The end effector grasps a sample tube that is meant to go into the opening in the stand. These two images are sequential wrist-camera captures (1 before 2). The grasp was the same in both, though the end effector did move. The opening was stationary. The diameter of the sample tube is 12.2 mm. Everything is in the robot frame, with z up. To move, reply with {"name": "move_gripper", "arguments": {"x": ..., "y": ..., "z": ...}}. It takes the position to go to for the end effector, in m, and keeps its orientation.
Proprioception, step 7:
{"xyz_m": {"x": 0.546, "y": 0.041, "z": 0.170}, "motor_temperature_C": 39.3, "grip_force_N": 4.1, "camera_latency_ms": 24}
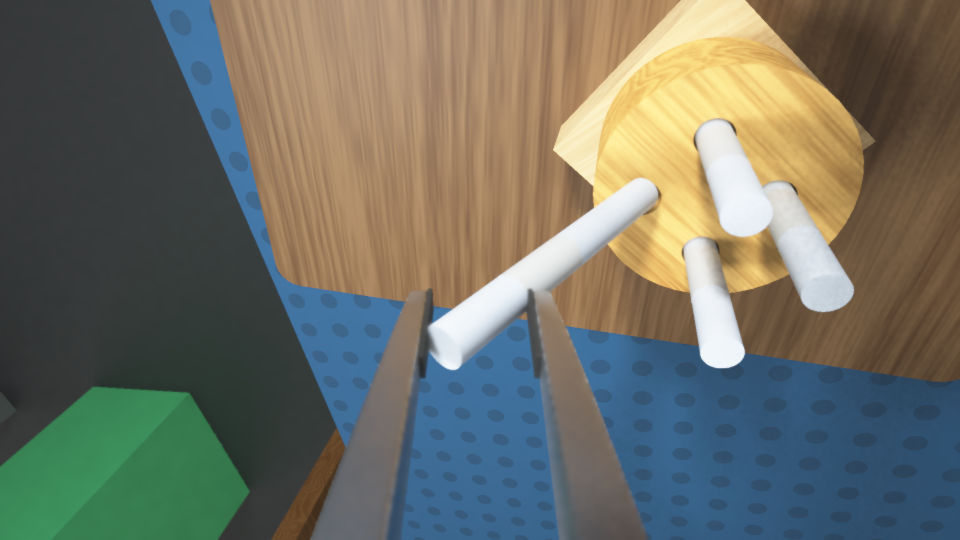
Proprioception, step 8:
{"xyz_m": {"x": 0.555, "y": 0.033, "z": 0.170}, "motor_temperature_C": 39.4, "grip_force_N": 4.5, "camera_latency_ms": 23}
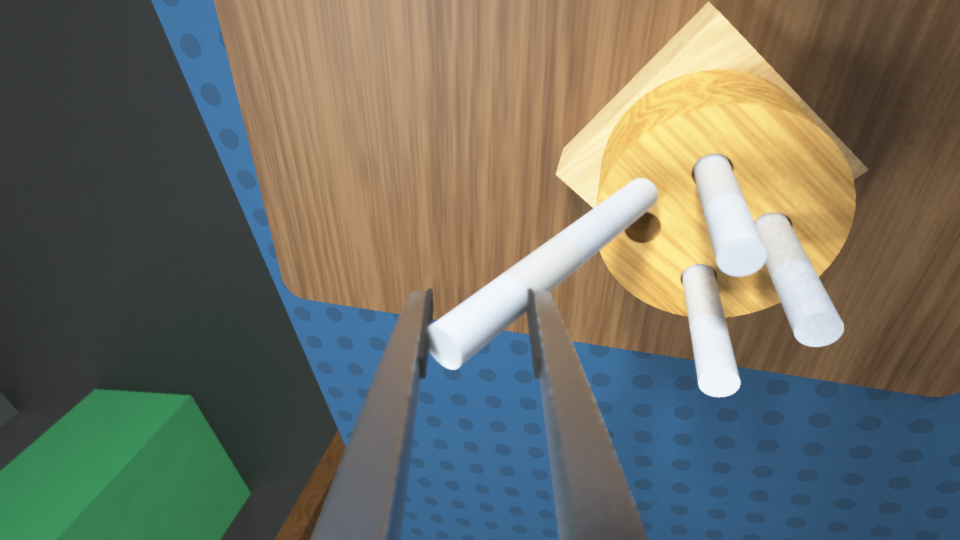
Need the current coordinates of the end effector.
{"x": 0.555, "y": 0.033, "z": 0.170}
